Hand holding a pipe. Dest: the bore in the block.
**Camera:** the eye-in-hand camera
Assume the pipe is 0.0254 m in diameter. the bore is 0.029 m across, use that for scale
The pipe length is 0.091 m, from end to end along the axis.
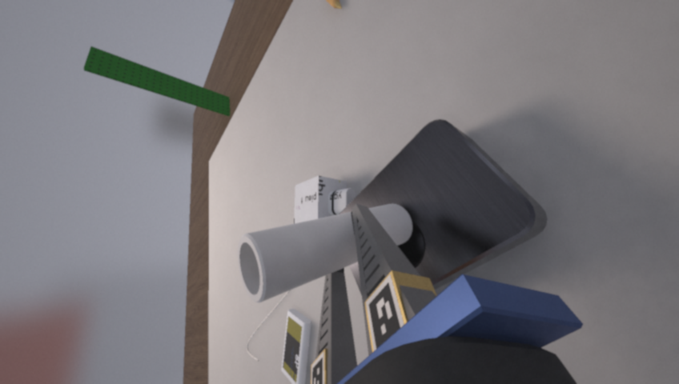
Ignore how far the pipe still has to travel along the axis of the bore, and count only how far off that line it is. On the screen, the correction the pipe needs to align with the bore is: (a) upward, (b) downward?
(b) downward

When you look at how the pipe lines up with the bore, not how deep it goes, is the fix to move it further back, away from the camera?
No

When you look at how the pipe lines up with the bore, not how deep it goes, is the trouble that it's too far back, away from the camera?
Yes

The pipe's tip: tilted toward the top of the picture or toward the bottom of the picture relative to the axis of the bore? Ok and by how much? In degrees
12 deg up

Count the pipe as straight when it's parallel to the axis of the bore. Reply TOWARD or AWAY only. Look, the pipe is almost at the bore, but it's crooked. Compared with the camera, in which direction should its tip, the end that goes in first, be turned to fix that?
AWAY

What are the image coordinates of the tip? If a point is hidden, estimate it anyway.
(394, 223)

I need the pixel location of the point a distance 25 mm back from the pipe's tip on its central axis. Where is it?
(367, 231)

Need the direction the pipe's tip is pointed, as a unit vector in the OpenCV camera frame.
[0.74, -0.09, 0.66]

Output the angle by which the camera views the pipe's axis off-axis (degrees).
37

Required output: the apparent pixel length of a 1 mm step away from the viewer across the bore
1.4

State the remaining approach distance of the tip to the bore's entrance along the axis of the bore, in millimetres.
2.8 mm

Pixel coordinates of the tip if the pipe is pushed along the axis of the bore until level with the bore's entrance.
(396, 223)
